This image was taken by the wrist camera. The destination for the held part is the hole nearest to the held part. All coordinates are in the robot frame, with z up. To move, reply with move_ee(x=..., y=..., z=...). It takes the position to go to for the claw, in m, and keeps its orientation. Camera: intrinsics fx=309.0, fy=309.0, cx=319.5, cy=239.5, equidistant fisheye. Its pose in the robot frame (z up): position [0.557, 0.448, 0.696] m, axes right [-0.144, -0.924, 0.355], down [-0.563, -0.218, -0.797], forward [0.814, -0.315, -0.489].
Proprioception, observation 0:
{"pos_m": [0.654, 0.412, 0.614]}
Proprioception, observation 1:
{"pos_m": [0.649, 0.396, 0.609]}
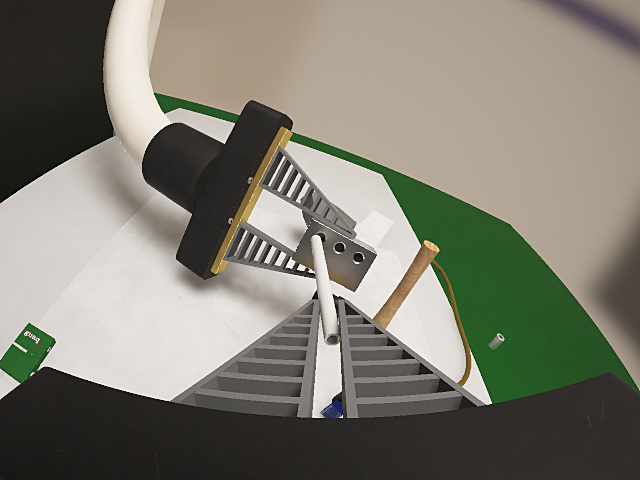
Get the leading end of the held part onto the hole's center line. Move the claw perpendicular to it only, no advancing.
move_ee(x=0.648, y=0.393, z=0.609)
